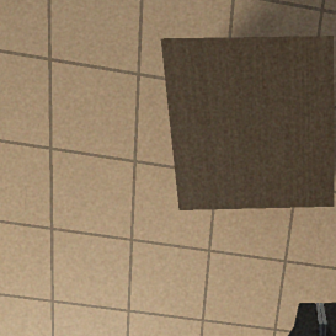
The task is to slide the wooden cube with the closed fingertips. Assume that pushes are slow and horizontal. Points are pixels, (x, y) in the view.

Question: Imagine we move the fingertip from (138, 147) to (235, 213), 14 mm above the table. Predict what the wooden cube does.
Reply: It slides, and turns counterclockwise by about 35° (seen from above).
